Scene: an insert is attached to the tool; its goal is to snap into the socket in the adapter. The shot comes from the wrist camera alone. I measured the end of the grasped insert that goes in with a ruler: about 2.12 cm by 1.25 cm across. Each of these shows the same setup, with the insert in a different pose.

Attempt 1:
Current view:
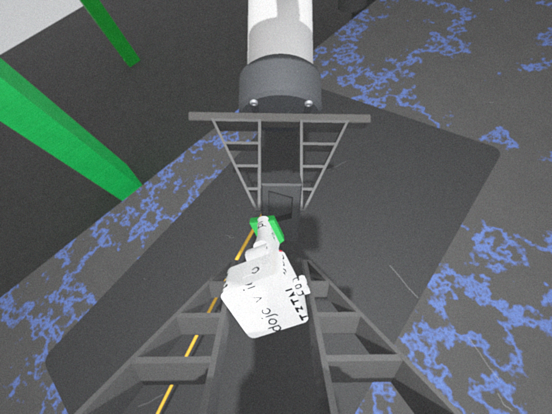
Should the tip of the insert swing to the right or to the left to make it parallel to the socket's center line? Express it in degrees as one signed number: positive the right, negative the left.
0
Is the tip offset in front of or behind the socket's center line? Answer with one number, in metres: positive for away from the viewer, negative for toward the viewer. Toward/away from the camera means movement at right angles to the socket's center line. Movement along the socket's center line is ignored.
+0.003
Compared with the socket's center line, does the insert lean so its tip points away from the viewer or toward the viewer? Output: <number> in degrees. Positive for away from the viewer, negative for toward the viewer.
+7
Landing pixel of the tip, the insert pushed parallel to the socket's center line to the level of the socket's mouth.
(268, 212)

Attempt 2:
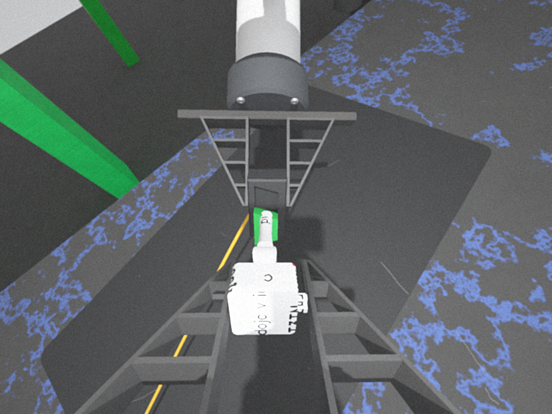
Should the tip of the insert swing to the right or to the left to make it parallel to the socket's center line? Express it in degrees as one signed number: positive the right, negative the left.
0
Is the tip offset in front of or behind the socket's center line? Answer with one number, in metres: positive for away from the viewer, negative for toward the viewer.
0.000
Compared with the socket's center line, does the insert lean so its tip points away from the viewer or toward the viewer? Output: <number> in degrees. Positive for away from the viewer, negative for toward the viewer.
0
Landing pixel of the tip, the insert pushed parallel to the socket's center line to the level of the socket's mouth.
(266, 203)

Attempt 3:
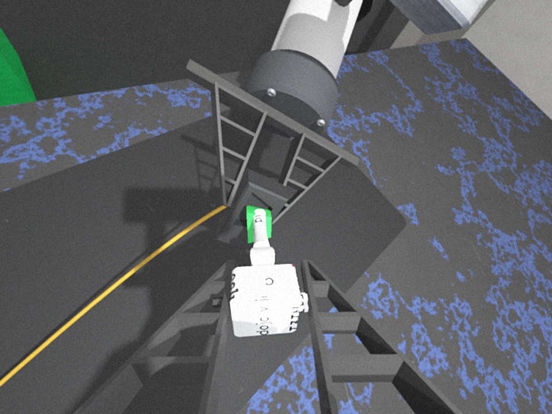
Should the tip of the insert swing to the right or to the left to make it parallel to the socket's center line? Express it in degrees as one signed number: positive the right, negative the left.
0
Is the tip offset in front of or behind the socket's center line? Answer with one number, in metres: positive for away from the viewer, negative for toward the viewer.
+0.002
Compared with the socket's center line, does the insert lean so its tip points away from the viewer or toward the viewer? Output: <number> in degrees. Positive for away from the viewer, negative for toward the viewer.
0
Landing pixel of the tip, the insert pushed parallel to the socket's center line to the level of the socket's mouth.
(258, 217)

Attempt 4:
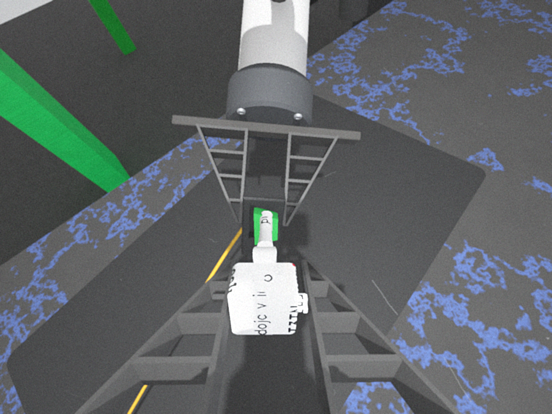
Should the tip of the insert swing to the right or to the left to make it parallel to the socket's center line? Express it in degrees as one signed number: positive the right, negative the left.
0
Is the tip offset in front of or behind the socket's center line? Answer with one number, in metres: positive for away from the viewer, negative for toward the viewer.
-0.005
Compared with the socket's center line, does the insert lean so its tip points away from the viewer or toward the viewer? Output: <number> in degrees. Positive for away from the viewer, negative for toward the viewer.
0
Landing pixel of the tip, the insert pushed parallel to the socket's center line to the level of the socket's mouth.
(266, 215)

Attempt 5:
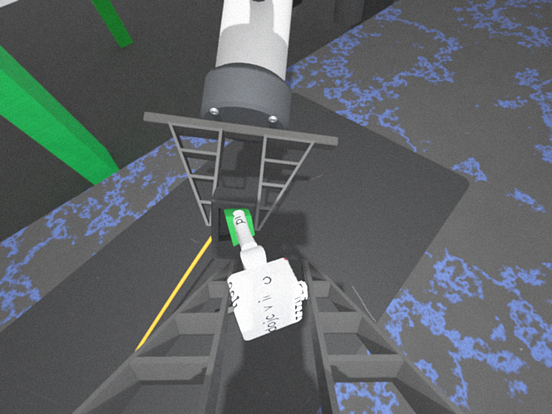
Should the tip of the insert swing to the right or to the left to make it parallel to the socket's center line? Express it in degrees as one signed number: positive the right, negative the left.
+19
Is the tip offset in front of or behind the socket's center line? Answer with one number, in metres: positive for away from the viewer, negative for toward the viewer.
-0.008
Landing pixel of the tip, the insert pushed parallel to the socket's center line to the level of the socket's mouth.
(238, 216)

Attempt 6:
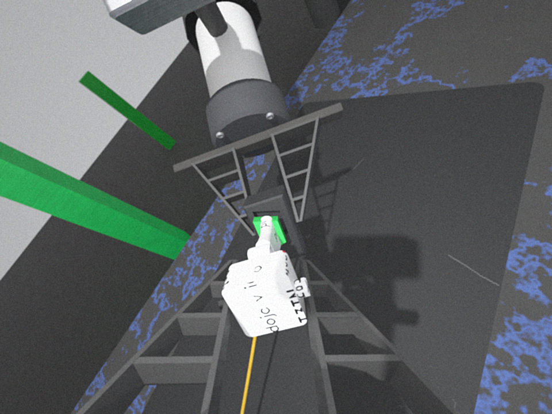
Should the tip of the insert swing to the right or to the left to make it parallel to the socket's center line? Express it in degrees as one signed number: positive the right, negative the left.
0
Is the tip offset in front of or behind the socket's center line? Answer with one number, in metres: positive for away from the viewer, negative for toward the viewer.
0.000
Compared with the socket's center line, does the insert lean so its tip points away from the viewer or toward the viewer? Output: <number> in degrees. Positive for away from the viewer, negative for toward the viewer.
+1
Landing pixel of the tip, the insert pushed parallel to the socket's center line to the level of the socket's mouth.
(271, 225)

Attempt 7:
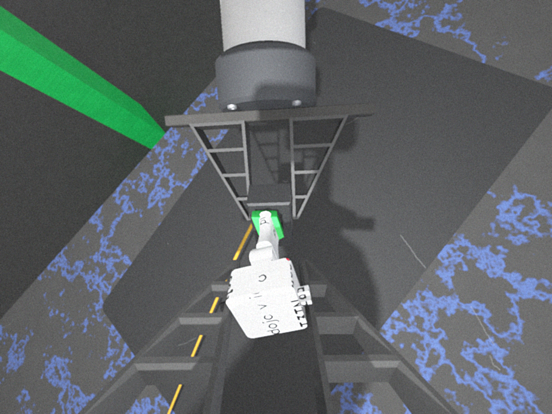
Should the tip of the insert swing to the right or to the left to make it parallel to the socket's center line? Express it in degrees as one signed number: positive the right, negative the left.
+2
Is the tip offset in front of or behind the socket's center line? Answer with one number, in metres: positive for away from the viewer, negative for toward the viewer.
-0.006
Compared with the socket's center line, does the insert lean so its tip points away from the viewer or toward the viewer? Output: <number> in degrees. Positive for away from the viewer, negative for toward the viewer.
+17
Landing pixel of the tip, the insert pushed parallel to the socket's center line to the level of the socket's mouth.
(269, 215)

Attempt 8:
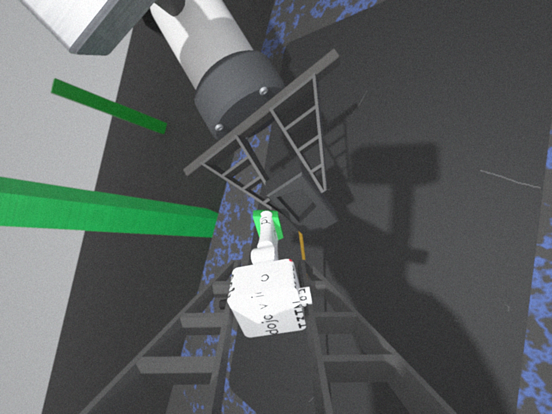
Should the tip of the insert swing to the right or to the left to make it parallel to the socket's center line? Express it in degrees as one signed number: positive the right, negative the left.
-2
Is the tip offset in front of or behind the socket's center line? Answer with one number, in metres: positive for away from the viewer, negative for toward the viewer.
+0.002
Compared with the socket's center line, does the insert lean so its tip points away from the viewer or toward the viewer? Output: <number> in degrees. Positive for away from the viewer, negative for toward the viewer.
+4
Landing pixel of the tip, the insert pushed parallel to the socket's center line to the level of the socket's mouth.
(268, 212)
